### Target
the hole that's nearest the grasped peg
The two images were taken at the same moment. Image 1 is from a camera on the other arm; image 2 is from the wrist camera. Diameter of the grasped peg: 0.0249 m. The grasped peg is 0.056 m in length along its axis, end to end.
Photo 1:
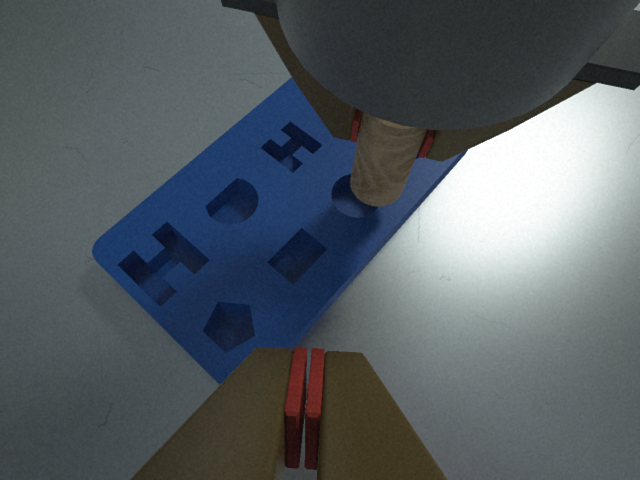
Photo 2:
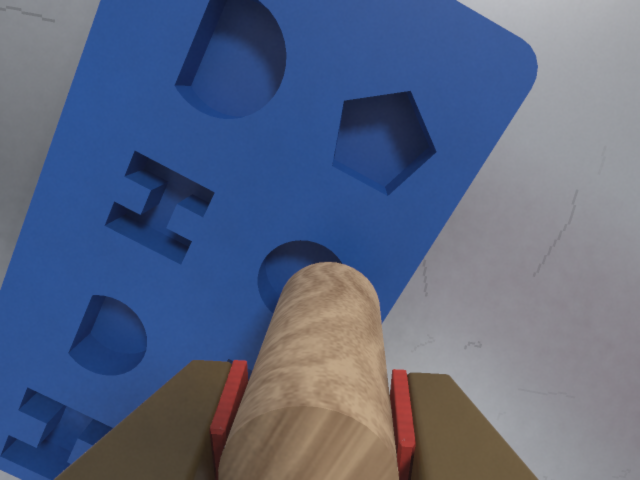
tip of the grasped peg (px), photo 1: [376, 183]
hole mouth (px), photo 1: [356, 194]
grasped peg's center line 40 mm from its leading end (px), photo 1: [392, 129]
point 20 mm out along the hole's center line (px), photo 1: [361, 173]
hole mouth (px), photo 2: [302, 283]
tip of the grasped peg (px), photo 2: [328, 309]
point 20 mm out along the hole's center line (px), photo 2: [293, 315]
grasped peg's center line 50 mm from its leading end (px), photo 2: [311, 451]
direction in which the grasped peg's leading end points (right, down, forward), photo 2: [0.07, -0.29, 0.95]
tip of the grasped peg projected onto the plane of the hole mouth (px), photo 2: [331, 286]
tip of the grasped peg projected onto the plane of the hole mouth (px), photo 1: [372, 199]
